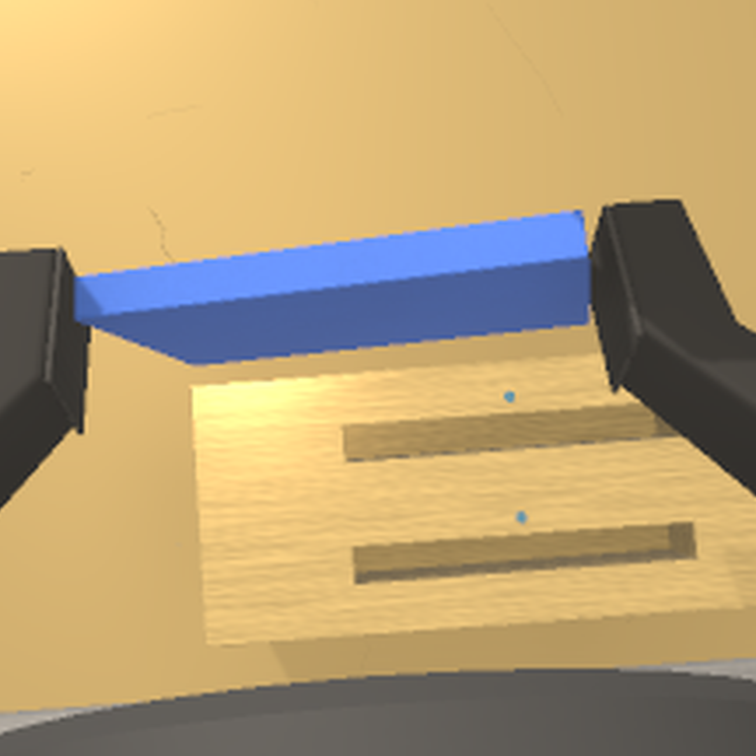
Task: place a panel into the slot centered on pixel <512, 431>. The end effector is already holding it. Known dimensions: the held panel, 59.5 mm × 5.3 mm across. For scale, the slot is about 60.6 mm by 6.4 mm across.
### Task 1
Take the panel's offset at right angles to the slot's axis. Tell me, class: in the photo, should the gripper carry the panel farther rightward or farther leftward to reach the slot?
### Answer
It should carry it farther rightward.
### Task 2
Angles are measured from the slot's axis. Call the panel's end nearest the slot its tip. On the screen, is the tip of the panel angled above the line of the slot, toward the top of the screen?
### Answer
No
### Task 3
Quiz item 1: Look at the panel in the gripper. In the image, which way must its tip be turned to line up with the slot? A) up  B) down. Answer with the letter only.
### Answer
A
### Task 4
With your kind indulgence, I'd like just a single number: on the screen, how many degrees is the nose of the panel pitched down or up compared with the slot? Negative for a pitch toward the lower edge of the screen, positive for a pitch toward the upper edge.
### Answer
-5°
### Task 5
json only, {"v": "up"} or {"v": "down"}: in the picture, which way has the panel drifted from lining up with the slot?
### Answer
{"v": "up"}
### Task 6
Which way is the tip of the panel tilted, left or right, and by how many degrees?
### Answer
Right, 13 degrees
